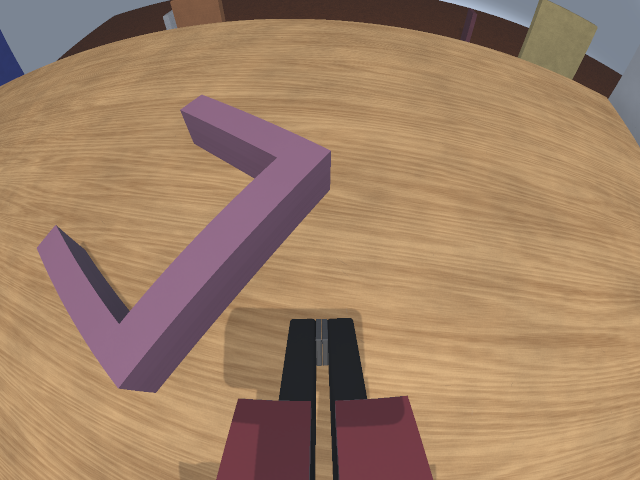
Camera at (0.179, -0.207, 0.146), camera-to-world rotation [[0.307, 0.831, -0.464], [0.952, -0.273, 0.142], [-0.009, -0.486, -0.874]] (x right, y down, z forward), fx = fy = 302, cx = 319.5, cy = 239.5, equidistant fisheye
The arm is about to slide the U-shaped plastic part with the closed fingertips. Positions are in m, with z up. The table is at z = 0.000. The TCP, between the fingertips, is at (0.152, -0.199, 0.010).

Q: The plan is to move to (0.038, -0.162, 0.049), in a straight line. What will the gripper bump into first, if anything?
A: The U-shaped plastic part
